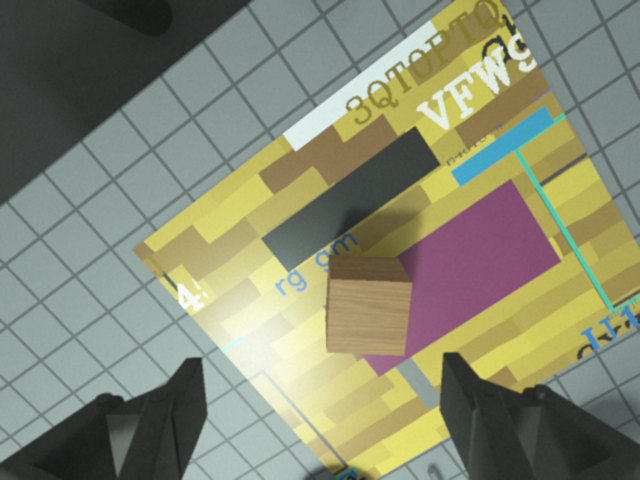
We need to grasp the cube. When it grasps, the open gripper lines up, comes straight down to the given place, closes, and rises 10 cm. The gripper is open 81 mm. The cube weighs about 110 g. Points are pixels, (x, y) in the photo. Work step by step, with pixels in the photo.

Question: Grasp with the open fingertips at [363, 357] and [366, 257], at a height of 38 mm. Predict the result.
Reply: Way in: clear.
The fingers overlap it by 19 mm from their tips.
Width at the pads: 56 mm
Once gripped, the pads press on it head-on.
Weight: about 110 g
Center of mass: [364, 302], 1 mm horizontally from the middle of where it's gripped
The pads can hold that.
Answer: It's held firmly, and lifts cleanly.
